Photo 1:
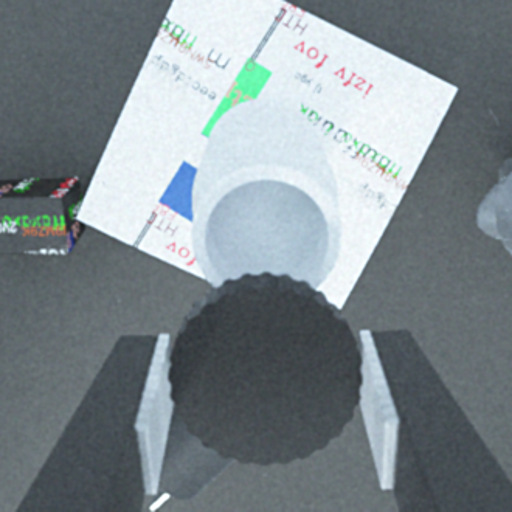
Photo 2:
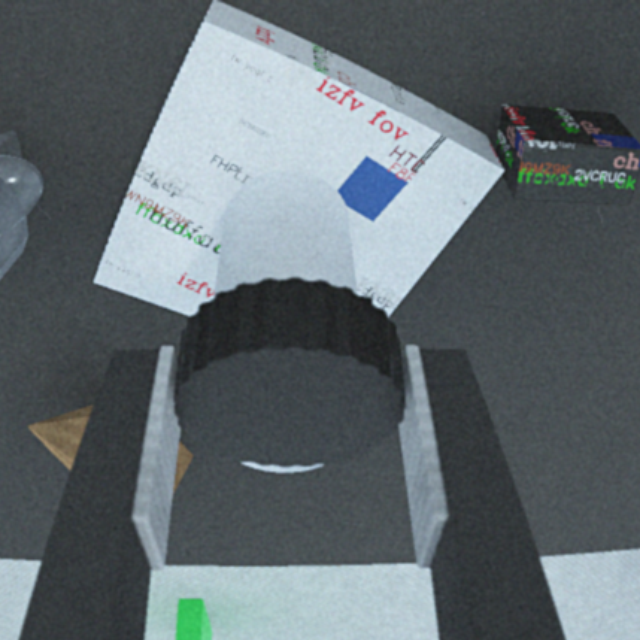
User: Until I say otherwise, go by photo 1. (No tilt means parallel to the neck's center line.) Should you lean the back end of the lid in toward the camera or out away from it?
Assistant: away
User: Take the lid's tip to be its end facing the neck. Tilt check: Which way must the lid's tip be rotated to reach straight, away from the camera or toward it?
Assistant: The tip must be rotated 10° toward the camera.
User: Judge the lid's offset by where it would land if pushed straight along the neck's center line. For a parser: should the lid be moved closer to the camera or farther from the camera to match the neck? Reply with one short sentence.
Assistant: It should be moved closer to the camera.
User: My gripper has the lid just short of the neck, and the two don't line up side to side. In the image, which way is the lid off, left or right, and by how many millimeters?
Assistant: Left, 1 mm
